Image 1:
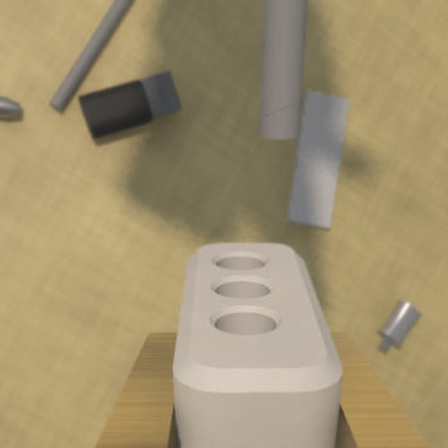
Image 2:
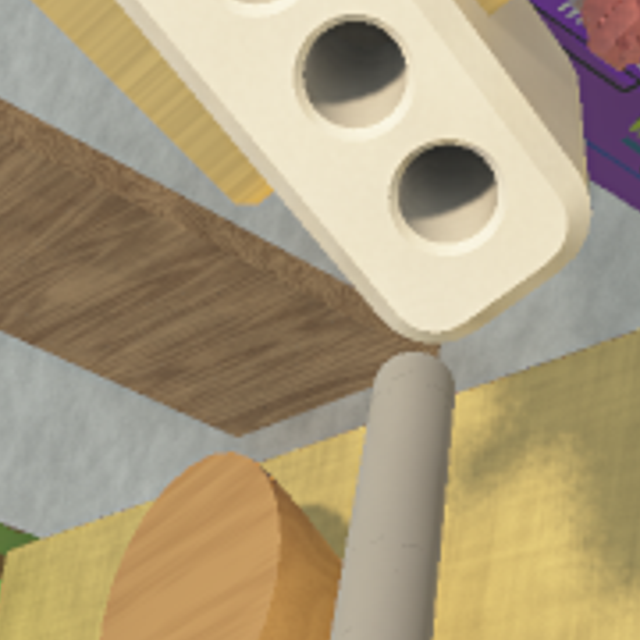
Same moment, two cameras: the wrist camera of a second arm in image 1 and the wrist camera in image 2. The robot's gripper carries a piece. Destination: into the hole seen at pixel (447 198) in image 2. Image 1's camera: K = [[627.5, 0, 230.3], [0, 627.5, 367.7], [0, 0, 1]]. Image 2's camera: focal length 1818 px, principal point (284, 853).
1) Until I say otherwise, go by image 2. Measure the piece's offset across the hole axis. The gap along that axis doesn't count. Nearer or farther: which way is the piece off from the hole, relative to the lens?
Farther
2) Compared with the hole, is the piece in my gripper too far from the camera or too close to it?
It's too far from the camera.
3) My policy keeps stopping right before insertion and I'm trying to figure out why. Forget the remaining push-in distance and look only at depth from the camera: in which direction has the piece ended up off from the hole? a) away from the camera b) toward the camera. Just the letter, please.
a
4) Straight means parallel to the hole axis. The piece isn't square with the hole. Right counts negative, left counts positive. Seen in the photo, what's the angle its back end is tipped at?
2°
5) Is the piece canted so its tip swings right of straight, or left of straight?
Right
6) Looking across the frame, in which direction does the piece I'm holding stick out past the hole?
To the left.
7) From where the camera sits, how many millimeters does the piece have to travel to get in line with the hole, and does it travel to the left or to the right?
1.9 mm, to the right
